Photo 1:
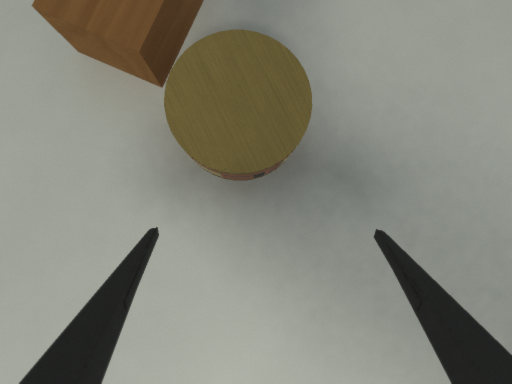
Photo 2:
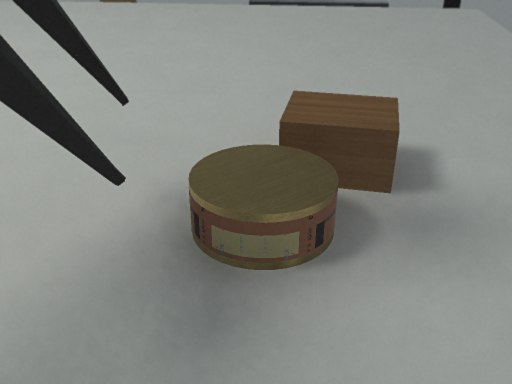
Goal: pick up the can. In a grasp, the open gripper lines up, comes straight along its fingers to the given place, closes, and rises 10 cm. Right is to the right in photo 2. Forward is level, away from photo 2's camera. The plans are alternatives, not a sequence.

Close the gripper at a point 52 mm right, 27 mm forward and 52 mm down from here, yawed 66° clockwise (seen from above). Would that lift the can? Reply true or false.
false

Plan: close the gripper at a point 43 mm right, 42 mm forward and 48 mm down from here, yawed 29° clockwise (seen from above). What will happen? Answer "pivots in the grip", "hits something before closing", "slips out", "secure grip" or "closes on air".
slips out

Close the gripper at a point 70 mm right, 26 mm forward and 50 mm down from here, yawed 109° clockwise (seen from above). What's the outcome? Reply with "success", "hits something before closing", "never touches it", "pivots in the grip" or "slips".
success

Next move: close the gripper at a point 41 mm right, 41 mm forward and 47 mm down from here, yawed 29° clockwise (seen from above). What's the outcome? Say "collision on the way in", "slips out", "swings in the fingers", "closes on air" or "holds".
slips out

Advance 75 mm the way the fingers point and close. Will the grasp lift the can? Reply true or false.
false

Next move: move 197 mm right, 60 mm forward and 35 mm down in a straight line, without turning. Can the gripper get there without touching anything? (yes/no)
no

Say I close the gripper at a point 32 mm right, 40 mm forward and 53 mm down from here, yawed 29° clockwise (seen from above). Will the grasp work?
No

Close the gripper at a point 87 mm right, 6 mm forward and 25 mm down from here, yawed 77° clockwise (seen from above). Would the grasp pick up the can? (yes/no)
no

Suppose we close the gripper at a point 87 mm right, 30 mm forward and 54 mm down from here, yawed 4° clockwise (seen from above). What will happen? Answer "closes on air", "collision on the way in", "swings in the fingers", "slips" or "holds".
holds

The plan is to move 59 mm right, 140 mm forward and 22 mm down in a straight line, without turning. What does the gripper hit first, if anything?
Nothing

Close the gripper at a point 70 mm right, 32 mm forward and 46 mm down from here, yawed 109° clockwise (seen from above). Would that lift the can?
Yes

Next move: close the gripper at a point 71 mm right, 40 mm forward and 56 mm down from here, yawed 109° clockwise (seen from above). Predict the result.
It's held firmly, and lifts cleanly.

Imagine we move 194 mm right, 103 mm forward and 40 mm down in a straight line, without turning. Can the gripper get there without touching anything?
No.
